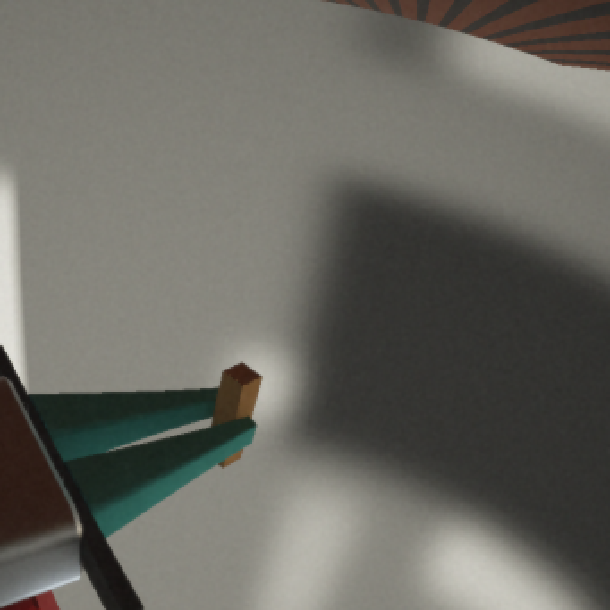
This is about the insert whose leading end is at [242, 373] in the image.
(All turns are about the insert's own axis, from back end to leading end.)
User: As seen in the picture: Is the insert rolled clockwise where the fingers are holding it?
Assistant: no
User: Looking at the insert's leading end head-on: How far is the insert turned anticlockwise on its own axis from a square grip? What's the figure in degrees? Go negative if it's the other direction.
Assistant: 13
